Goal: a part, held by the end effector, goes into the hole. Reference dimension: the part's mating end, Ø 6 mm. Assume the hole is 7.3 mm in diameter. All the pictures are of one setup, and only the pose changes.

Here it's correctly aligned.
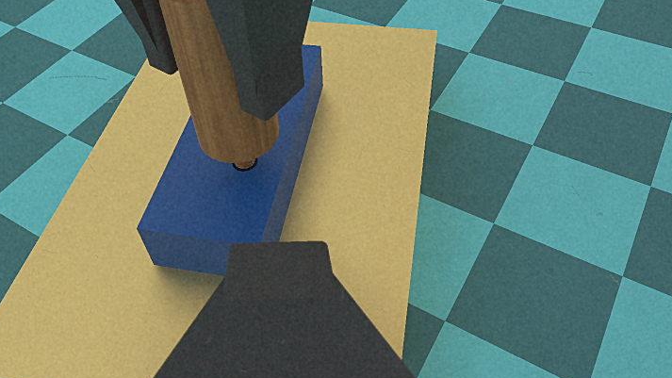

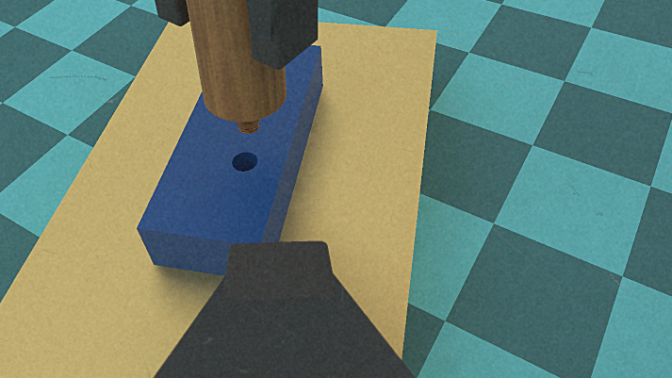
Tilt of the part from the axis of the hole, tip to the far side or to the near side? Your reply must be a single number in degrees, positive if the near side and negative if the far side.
+2

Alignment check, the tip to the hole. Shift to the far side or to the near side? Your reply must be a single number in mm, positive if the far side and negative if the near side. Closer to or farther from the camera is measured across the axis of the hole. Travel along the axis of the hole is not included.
-3.8

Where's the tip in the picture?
[248, 127]

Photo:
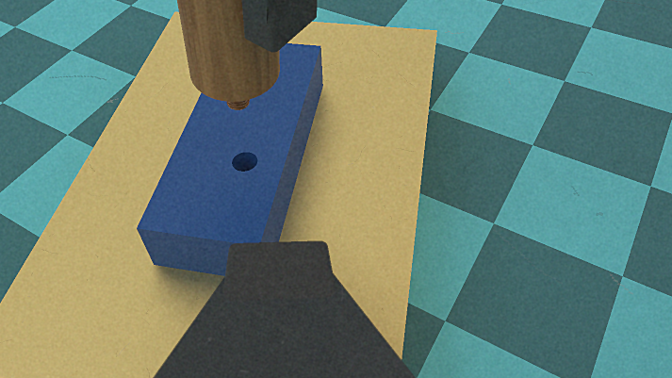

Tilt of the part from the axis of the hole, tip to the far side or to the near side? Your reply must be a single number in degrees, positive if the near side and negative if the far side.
-4

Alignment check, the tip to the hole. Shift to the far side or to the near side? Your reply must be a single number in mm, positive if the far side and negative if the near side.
-1.4

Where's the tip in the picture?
[238, 102]

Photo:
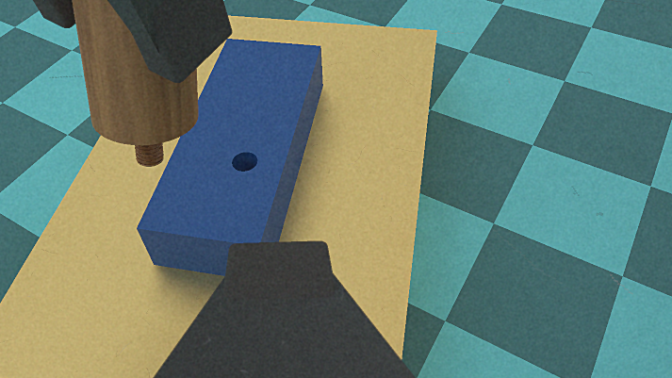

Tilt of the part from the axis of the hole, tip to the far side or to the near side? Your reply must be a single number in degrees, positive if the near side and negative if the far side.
+9

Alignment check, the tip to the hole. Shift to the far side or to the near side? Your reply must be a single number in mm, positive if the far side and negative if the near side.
+17.7

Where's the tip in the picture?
[150, 159]

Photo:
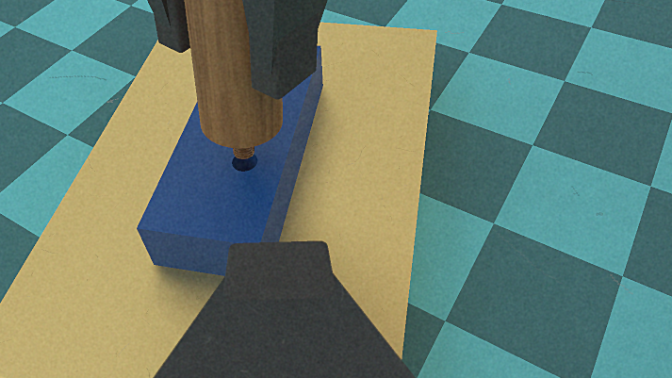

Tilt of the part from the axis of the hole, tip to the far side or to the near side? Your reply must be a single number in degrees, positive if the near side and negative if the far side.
+3

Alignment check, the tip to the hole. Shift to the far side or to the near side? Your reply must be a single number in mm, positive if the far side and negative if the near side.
-0.1

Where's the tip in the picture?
[243, 152]

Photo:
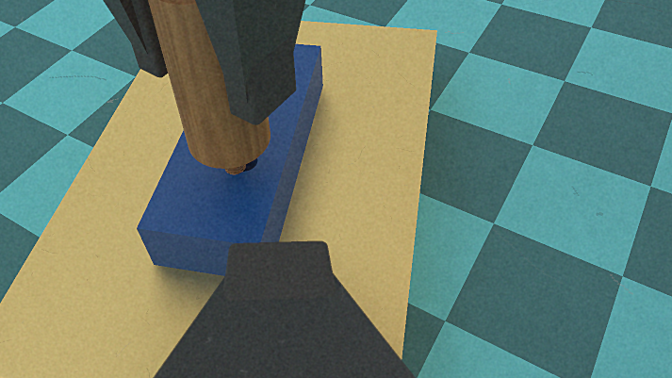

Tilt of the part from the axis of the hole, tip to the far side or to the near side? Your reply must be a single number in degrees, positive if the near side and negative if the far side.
+1

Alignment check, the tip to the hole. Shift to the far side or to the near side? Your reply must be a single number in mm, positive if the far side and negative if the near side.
+2.6

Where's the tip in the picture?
[235, 167]

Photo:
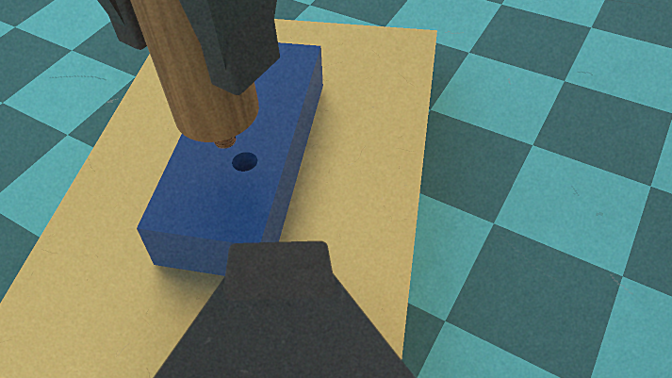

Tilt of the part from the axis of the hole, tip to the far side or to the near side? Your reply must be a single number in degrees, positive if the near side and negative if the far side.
-1

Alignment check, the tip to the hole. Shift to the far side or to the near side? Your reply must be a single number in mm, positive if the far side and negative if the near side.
+0.1

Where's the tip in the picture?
[225, 141]
